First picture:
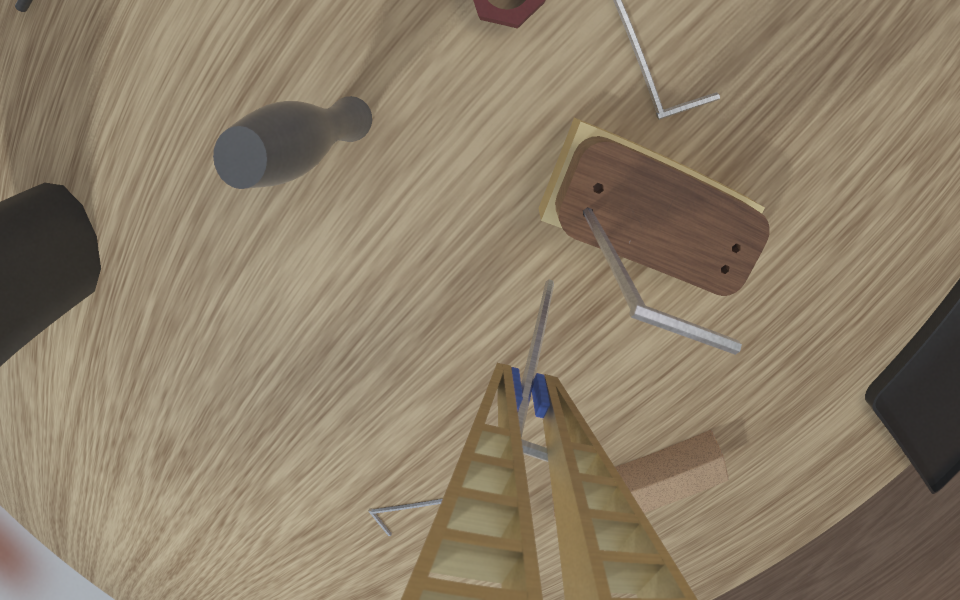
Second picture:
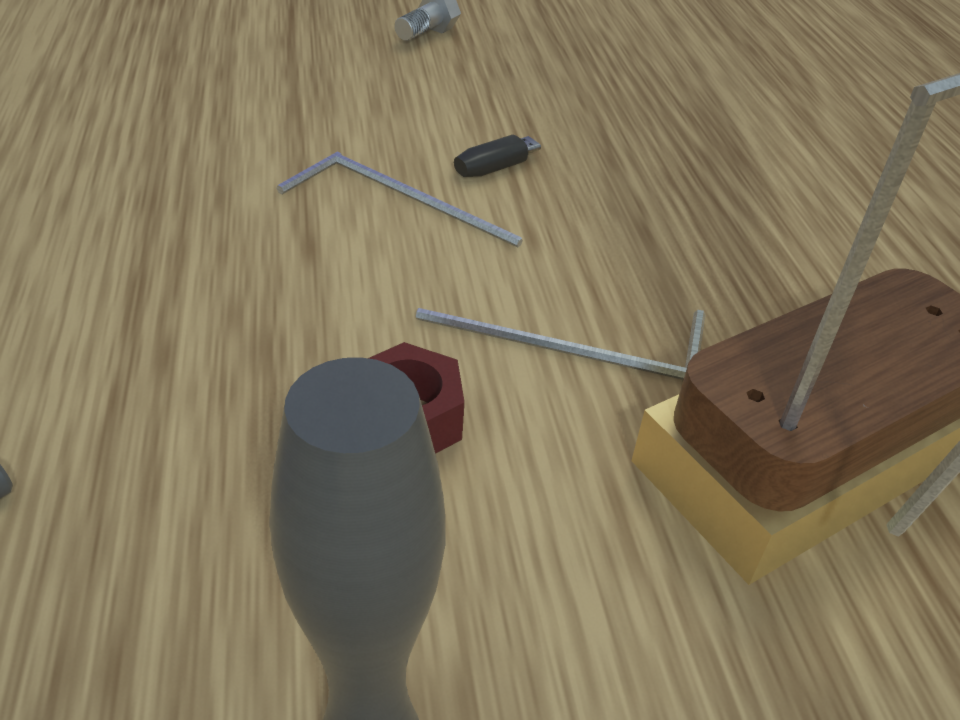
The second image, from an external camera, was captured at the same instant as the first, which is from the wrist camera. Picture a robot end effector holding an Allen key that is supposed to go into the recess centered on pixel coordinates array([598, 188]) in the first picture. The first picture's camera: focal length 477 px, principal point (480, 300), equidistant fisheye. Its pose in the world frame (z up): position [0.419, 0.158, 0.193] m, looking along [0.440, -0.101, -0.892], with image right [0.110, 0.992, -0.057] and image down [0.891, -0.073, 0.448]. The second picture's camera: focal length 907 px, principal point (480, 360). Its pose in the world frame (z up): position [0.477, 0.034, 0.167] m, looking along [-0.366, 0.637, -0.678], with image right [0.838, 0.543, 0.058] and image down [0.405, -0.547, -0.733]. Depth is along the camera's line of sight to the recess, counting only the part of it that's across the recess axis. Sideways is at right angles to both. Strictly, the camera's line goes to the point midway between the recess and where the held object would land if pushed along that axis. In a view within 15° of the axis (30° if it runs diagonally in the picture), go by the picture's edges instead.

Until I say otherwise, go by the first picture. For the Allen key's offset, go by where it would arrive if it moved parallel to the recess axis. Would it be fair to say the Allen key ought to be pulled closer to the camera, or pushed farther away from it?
pulled
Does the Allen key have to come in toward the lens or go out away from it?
in
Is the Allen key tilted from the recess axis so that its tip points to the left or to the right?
Right
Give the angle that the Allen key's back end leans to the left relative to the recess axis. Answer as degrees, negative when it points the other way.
11
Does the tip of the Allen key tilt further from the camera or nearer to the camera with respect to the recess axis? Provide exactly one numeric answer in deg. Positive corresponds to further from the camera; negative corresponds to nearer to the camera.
-1
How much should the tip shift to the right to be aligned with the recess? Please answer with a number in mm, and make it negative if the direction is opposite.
28
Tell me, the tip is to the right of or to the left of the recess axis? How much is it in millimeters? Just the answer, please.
Left, 28 mm
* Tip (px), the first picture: (549, 282)
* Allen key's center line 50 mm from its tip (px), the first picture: (530, 370)
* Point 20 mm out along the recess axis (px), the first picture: (609, 203)
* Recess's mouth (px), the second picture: (755, 395)
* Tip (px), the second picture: (894, 528)
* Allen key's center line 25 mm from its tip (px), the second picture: (954, 462)
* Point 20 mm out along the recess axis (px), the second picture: (782, 324)
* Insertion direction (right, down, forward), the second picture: [-0.06, 0.73, 0.68]
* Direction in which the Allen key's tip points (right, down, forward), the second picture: [-0.02, 0.59, 0.81]
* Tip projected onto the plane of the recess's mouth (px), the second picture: (894, 530)
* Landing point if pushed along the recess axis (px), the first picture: (549, 282)
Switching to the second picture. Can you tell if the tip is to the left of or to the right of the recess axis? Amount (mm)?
Right, 34 mm
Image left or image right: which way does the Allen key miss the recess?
Image right
